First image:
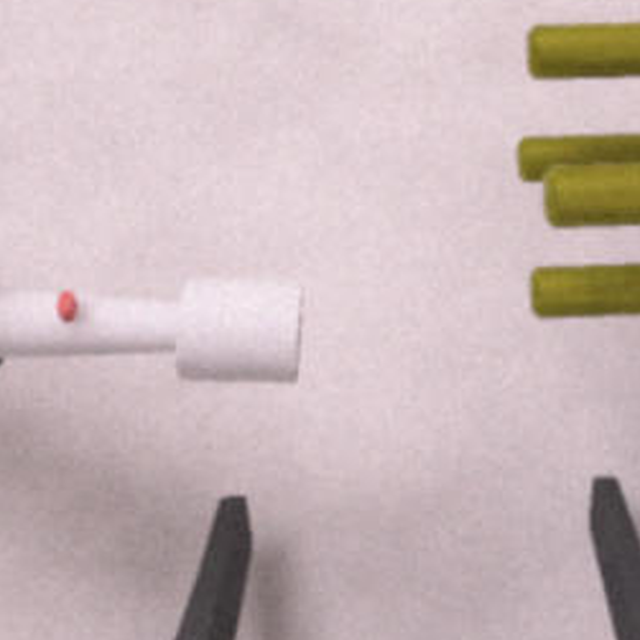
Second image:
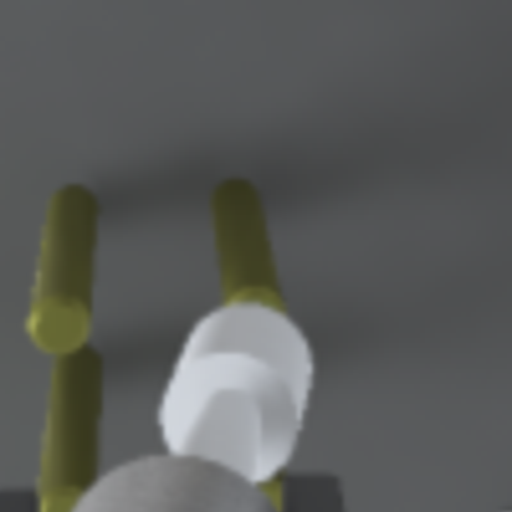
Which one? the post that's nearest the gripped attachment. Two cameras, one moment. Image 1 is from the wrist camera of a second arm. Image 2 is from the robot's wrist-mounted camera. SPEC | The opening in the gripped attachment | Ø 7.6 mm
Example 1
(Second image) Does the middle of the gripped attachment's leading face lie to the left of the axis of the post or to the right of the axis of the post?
Left
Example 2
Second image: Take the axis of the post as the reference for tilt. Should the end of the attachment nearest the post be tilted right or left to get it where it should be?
left
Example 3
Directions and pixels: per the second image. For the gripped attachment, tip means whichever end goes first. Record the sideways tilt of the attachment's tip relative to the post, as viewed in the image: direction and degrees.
Right, 10.1°
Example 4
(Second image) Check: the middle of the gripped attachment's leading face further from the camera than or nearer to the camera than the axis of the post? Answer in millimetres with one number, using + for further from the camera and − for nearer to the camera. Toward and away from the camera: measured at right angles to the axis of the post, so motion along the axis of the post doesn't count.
-6.1
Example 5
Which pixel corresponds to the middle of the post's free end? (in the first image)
(531, 292)
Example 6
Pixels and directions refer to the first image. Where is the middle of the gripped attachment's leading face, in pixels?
(300, 332)
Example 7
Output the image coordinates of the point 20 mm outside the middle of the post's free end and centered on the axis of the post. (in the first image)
(382, 298)
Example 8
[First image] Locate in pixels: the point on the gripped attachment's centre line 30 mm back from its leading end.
(45, 323)
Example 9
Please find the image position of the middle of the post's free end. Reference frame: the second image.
(256, 318)
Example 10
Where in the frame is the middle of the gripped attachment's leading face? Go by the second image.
(248, 365)
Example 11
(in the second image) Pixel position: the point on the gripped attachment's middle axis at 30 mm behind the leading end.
(204, 494)
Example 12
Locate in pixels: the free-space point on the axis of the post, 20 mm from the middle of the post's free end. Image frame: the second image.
(267, 383)
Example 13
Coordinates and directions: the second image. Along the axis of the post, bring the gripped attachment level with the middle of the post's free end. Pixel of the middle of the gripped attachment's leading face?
(233, 270)
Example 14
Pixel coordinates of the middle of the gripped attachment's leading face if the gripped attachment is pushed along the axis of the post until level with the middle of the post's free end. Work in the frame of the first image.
(536, 323)
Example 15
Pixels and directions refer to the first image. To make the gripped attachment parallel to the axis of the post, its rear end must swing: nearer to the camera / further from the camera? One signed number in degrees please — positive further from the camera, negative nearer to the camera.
9.4
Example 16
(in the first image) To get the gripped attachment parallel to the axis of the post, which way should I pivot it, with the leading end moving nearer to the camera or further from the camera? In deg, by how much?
Nearer, 9.4°
